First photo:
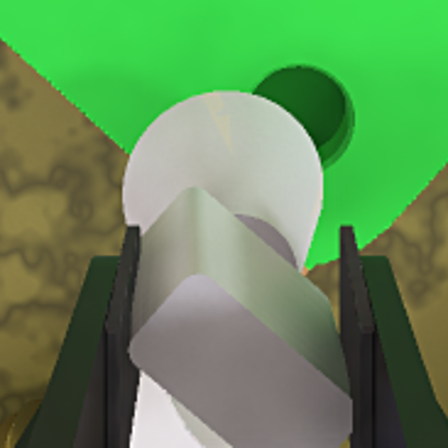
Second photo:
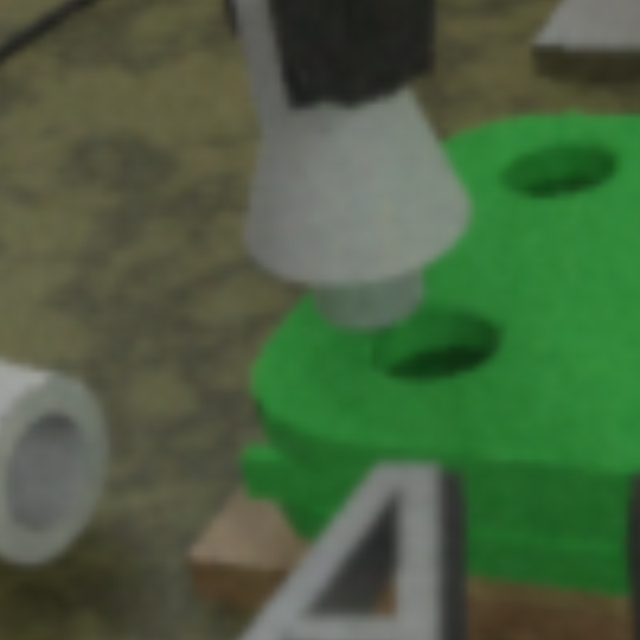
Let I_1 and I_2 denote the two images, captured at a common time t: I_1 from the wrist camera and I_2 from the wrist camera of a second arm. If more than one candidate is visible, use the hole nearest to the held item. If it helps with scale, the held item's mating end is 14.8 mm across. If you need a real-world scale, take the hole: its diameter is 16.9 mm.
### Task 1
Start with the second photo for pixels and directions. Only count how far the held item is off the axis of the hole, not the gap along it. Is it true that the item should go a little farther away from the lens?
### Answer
No
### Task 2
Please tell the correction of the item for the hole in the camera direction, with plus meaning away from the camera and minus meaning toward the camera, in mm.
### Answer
-11.3 mm
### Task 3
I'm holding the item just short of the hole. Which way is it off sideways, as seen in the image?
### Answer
Left.
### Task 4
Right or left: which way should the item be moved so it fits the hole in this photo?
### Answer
right
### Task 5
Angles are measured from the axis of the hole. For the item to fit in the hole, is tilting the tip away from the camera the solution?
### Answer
No
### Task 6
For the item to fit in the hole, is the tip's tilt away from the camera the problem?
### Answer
Yes
